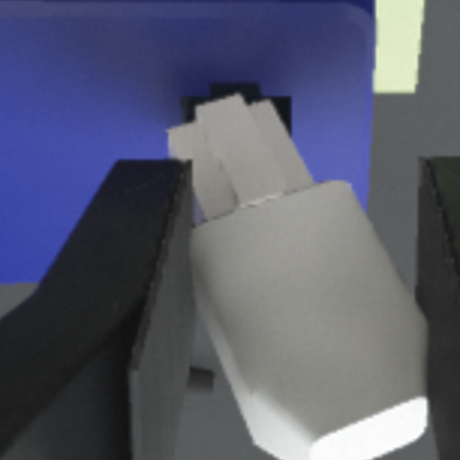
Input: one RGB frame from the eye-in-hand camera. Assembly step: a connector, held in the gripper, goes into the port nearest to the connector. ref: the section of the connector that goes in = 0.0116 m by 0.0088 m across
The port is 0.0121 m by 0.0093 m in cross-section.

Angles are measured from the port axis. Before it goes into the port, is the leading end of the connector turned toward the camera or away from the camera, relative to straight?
away
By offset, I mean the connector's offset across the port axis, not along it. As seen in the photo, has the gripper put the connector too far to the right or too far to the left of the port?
It has put it too far to the left.
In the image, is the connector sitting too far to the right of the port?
No
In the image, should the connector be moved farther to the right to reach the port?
Yes
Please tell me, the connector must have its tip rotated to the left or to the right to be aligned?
To the right.
